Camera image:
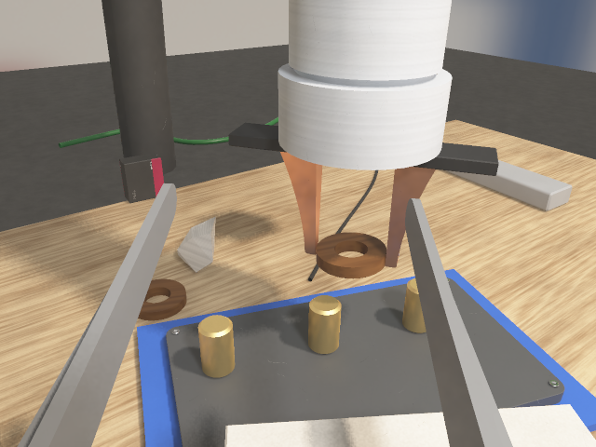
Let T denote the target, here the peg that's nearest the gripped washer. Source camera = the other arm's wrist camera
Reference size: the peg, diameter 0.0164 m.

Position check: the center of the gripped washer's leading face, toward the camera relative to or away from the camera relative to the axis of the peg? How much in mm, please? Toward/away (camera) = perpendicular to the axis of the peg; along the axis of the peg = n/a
13.5 mm away

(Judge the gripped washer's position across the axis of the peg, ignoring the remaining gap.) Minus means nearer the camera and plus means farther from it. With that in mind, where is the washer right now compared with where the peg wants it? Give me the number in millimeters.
+13.5 mm

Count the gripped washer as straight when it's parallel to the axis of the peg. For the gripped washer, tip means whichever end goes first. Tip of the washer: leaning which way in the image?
Right

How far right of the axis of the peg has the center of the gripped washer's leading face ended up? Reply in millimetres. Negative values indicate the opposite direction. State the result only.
11.7

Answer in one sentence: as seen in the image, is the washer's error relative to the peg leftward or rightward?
Its error is rightward.
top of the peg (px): (325, 302)
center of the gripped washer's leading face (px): (351, 259)
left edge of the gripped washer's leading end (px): (316, 259)
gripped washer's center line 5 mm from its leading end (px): (351, 251)
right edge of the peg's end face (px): (338, 303)
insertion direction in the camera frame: [-0.01, 0.89, 0.46]
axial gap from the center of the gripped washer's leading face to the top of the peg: 18.4 mm
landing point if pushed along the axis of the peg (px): (348, 289)
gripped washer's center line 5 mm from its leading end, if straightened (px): (351, 251)
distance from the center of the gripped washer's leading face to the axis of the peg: 17.9 mm
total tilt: 3°
